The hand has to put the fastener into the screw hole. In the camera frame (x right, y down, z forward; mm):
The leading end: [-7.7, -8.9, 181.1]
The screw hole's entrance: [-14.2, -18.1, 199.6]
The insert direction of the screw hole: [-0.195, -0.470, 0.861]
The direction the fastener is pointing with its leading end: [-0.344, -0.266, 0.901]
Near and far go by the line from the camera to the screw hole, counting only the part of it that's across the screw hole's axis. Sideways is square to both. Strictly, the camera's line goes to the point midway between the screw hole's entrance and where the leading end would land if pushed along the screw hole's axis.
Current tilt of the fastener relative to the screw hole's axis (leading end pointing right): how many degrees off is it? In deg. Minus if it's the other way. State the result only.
-12.0
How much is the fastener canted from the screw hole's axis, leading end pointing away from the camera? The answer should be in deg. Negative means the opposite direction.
8.6
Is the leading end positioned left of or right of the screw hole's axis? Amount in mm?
2.5 mm right
